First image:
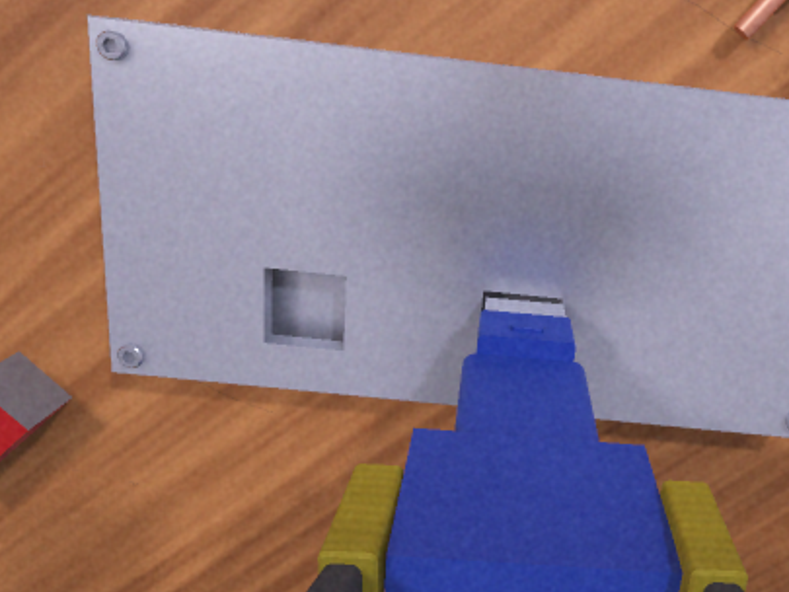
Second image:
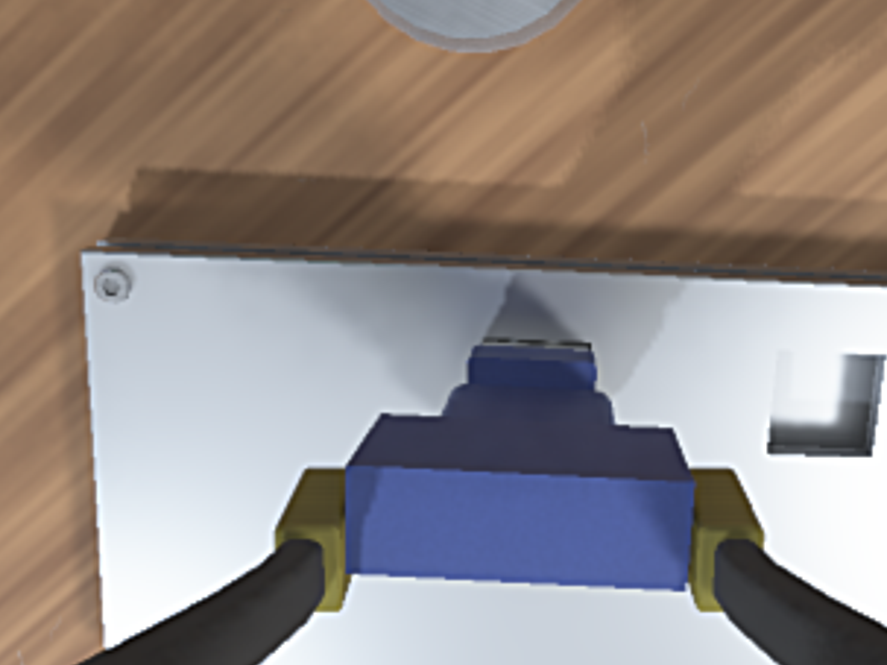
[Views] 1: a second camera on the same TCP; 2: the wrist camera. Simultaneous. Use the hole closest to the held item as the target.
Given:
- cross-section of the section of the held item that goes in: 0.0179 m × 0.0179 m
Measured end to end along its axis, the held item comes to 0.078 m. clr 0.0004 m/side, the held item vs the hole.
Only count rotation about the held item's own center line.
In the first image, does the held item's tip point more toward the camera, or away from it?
Away
